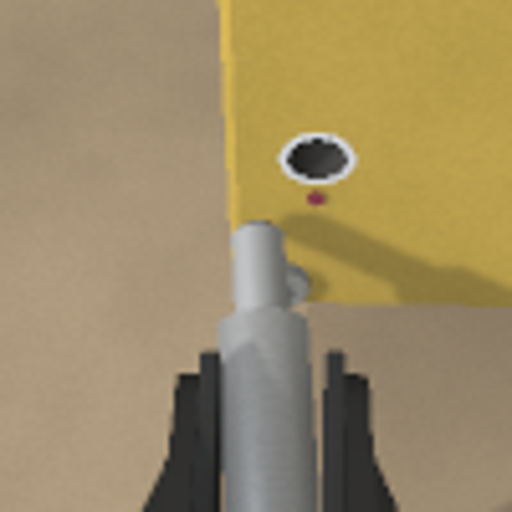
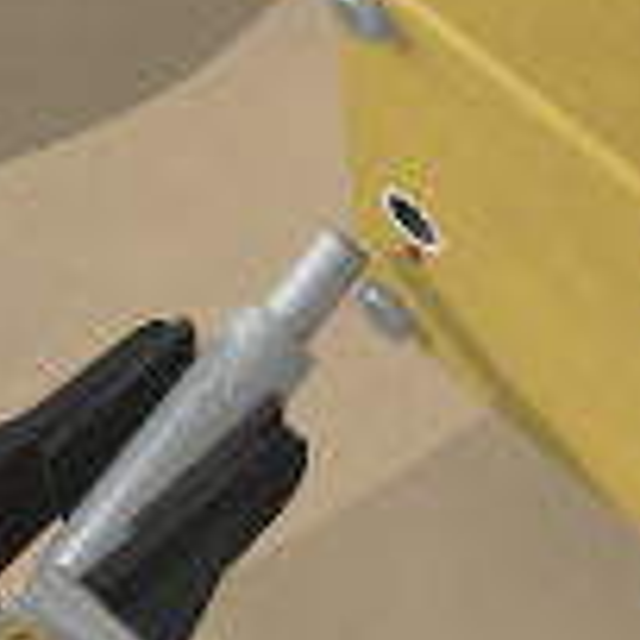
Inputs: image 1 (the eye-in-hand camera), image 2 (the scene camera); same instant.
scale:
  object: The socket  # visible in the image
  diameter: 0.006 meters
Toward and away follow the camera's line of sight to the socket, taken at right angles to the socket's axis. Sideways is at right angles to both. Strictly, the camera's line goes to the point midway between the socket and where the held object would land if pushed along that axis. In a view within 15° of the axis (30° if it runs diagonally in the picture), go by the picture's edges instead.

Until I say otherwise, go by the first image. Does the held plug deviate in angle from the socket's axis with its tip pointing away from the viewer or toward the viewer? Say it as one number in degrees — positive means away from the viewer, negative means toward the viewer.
-13
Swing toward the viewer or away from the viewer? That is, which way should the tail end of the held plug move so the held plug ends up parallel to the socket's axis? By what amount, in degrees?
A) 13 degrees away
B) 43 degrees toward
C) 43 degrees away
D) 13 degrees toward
D
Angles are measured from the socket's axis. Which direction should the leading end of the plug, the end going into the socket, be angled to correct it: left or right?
right
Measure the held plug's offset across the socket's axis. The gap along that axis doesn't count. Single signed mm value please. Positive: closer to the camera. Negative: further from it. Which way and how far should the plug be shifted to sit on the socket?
7.9
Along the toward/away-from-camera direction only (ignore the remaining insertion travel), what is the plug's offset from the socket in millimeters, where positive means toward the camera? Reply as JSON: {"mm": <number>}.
{"mm": -7.9}
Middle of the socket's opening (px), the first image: [317, 159]
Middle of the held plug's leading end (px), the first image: [257, 228]
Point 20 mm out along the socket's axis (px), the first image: [317, 320]
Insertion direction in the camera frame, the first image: [0.01, -0.88, 0.48]
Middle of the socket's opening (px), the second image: [412, 220]
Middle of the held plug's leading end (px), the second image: [350, 243]
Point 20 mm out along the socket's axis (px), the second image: [262, 358]
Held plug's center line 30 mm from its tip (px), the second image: [153, 491]
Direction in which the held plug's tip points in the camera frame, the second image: [0.63, -0.73, 0.26]
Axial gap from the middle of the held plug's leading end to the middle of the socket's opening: 2.7 mm
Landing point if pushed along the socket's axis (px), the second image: [369, 225]
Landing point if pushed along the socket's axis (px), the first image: [257, 208]
